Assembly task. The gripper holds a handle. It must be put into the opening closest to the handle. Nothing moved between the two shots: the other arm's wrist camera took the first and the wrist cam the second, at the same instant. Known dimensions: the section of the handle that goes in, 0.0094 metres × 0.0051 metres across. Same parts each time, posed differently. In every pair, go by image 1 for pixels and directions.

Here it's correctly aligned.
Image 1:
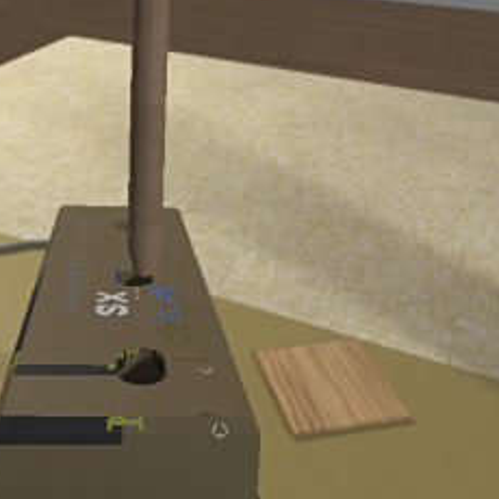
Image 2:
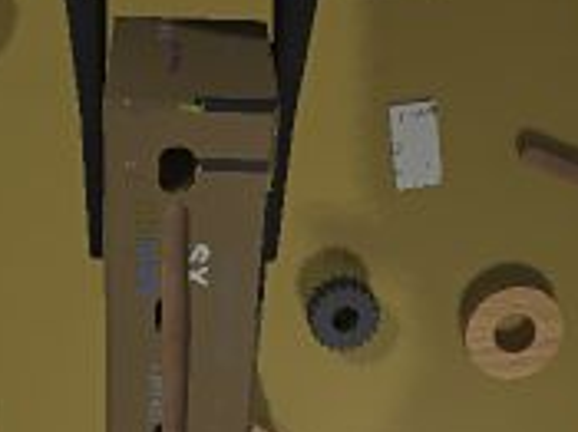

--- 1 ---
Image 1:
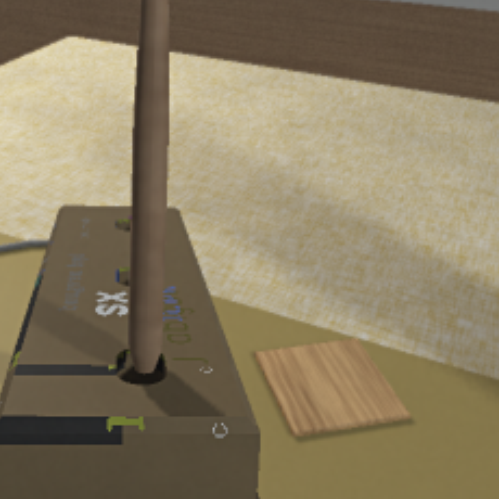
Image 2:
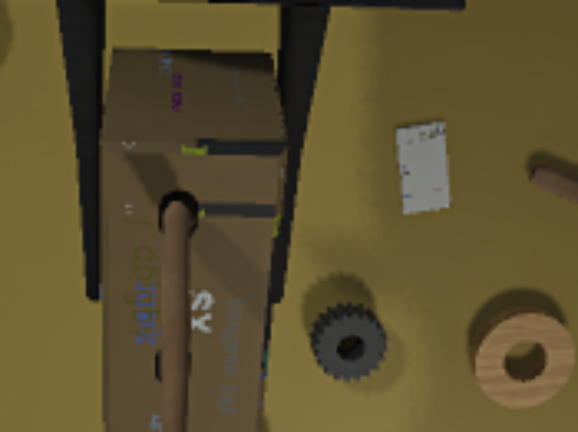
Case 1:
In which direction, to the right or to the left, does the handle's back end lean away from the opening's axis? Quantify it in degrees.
0°
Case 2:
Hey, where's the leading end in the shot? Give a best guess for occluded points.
x=144, y=364
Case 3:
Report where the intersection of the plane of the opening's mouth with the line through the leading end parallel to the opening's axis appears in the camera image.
x=143, y=369

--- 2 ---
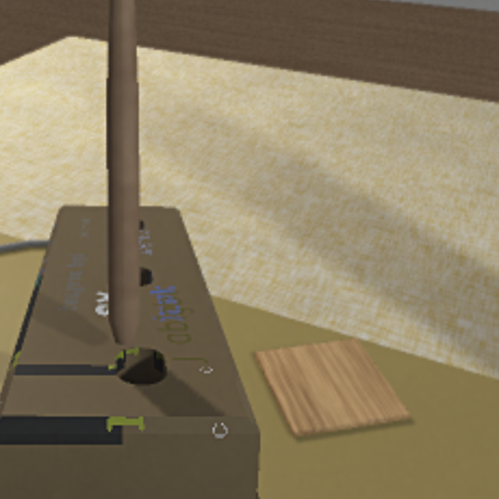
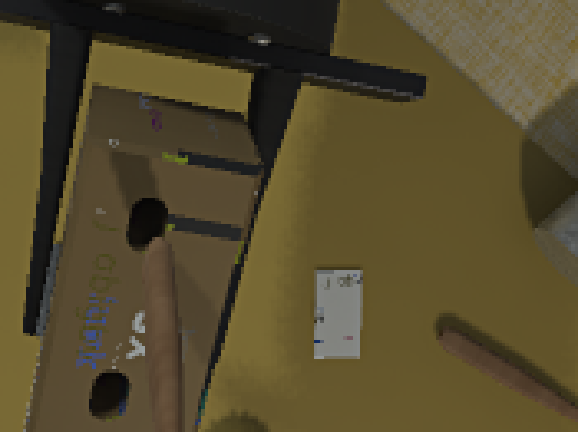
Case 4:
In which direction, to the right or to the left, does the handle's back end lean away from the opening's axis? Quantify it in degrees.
2° left
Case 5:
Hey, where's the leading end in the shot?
x=124, y=338
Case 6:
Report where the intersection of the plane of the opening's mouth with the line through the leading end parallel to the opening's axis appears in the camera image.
x=124, y=353
